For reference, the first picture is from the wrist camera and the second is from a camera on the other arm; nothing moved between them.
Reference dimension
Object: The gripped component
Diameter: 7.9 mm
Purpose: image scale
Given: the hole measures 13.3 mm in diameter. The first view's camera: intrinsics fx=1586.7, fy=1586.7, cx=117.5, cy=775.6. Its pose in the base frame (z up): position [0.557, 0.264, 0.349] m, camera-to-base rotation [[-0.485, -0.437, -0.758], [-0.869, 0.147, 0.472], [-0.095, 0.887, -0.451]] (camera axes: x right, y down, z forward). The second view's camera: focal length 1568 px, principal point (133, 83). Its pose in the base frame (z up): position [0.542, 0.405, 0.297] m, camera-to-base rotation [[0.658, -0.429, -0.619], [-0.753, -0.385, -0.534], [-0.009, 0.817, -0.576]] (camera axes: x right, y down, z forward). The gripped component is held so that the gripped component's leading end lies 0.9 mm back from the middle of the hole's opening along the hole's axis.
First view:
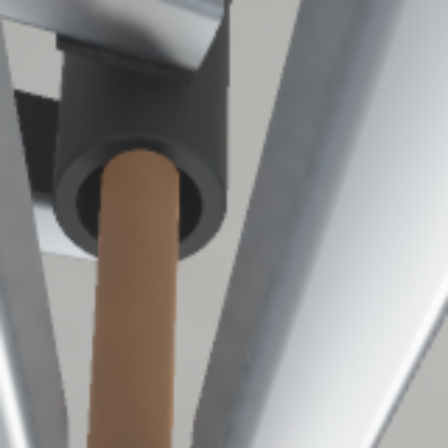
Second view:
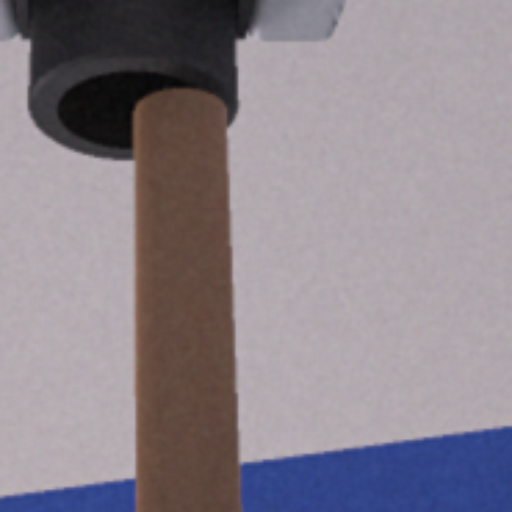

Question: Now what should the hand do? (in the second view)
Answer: Shift the gripped component 4.1 mm to the left. Then push it straight in.
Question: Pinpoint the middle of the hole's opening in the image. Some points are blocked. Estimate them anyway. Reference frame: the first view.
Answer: (139, 206)
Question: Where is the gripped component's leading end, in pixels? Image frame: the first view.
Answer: (140, 180)
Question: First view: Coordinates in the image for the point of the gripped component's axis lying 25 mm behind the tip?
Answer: (132, 373)
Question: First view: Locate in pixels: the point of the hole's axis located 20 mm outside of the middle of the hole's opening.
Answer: (132, 355)
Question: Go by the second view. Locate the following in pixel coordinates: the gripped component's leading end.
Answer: (180, 112)
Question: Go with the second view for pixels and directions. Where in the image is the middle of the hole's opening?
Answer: (133, 111)
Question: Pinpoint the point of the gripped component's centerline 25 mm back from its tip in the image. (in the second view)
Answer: (186, 390)
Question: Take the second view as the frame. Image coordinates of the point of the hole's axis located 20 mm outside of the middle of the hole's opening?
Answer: (133, 326)
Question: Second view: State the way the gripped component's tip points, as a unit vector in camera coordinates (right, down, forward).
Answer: [0.00, -0.85, 0.53]
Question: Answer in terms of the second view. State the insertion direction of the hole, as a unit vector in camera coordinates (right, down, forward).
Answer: [0.00, -0.85, 0.53]
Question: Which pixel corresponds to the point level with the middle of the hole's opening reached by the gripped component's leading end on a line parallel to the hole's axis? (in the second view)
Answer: (180, 103)
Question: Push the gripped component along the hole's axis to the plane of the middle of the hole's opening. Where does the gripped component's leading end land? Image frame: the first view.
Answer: (140, 174)
